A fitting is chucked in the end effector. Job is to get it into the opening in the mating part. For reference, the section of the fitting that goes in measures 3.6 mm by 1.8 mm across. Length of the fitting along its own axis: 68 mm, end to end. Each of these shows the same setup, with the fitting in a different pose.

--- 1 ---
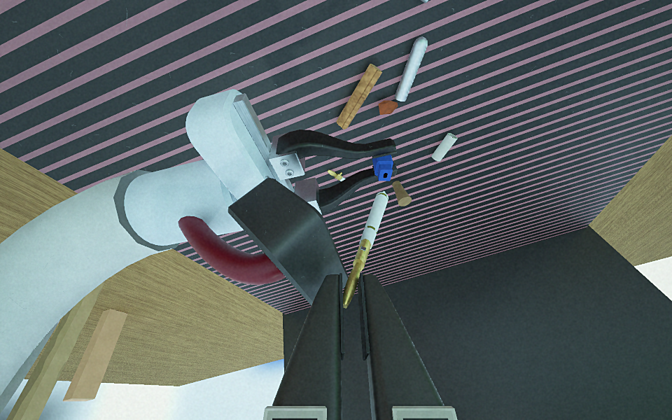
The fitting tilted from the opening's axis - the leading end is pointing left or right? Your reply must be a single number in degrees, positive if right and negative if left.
20.1
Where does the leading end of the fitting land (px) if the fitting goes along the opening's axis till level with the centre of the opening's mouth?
[379, 171]
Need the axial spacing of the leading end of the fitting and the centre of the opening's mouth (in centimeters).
1.84 cm

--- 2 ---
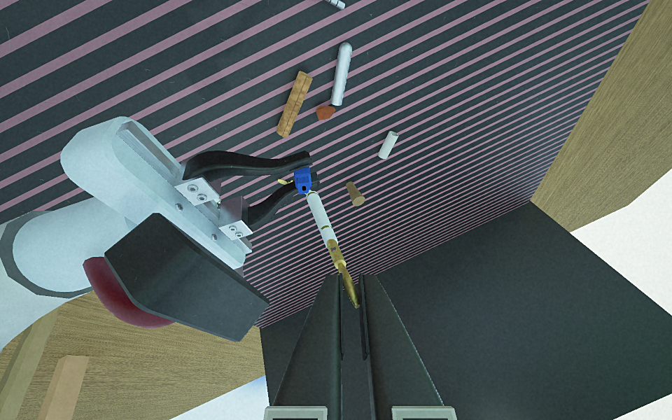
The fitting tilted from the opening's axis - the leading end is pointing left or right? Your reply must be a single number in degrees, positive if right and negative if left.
-9.9
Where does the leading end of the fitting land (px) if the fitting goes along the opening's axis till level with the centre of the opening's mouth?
[308, 177]
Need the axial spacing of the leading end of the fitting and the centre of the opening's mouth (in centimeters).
1.20 cm

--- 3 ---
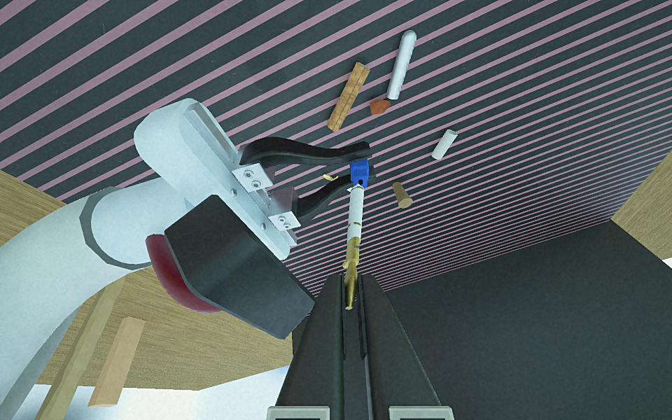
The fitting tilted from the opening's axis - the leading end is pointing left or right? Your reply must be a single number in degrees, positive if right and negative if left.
7.1
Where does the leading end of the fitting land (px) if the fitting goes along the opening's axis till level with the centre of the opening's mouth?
[357, 182]
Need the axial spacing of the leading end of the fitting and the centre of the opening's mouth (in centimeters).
0.20 cm

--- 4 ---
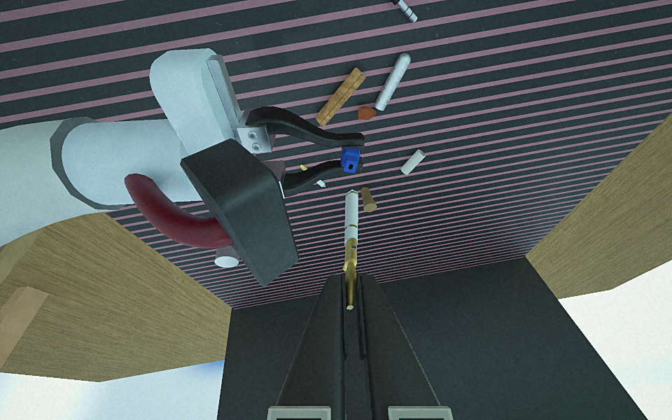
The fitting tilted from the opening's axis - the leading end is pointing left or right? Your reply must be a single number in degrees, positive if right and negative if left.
2.2
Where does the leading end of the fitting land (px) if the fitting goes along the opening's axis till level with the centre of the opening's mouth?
[350, 167]
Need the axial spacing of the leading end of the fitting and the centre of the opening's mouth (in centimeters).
2.27 cm

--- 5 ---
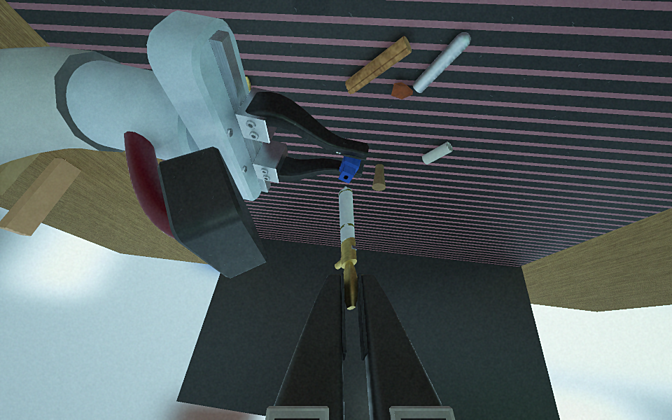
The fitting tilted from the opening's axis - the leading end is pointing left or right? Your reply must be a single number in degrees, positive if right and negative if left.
-14.1
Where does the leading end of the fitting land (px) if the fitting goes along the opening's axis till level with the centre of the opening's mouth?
[350, 172]
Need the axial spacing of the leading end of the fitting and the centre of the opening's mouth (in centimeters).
1.23 cm

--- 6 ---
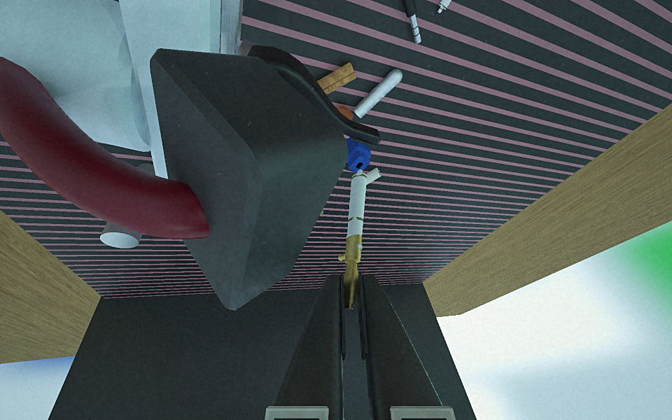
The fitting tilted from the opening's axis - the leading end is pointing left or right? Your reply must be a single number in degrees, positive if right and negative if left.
11.0
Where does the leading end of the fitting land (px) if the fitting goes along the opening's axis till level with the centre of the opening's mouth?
[359, 167]
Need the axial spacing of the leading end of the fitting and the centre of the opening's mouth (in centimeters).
0.23 cm

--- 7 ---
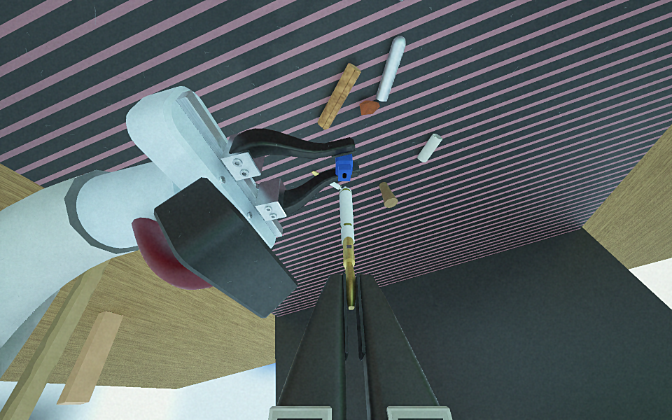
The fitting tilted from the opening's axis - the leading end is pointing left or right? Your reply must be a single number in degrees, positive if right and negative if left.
0.0
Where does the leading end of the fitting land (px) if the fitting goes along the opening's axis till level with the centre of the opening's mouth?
[344, 175]
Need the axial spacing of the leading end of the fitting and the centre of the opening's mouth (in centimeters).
1.08 cm
